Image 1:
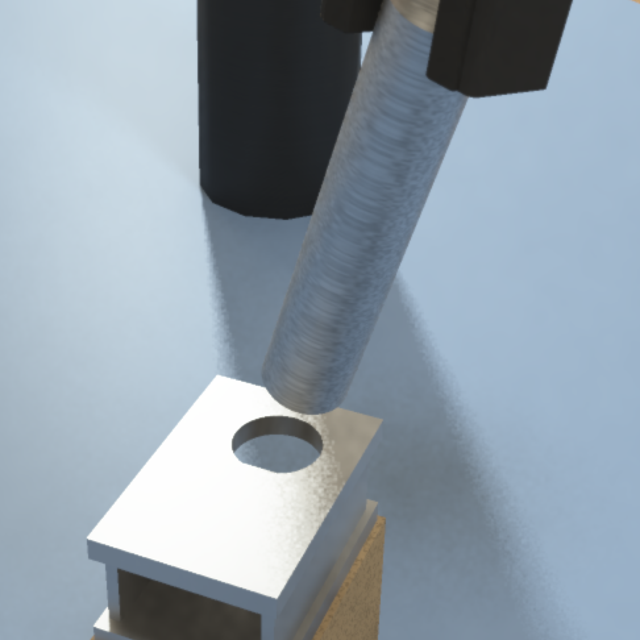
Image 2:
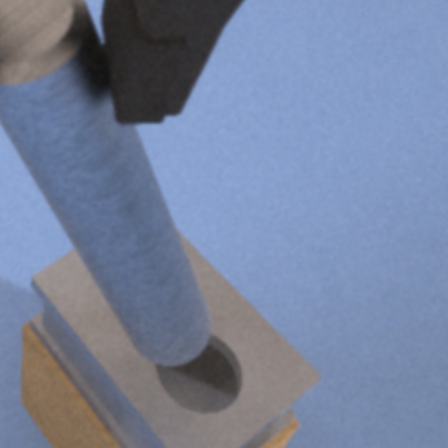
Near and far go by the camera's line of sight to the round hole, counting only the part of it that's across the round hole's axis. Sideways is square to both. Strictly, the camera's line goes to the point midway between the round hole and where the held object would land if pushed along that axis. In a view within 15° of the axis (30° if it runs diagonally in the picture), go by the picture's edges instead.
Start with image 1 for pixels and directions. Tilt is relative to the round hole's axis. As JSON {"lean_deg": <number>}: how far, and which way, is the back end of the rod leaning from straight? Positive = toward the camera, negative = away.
{"lean_deg": 16}

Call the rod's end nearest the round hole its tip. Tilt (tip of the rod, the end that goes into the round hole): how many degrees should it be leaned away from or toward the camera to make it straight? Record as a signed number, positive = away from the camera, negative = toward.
-16°

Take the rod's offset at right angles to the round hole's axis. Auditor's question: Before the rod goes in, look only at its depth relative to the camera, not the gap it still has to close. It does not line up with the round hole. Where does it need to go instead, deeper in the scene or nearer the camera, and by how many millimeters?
Deeper in the scene, 9 mm

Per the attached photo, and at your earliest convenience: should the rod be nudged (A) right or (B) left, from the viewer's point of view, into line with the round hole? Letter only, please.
B

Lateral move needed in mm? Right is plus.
-6 mm

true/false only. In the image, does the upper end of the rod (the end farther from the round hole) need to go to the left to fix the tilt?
true
